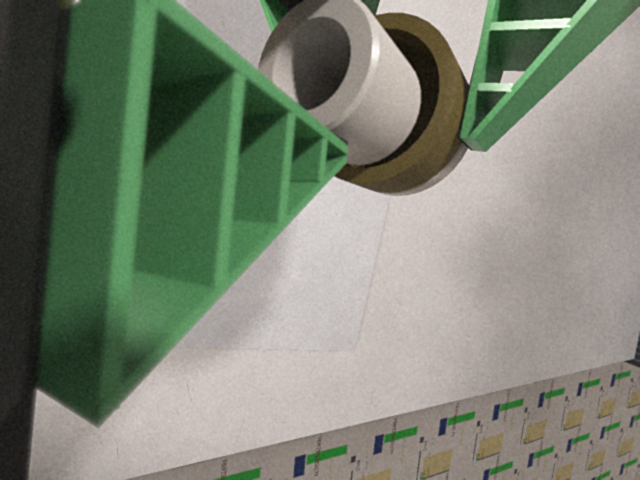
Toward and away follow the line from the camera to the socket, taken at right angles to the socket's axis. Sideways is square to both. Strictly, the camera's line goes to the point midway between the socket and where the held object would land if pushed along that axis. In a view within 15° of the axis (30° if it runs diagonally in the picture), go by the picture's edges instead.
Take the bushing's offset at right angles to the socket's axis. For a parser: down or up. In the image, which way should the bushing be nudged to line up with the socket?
up
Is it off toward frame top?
No
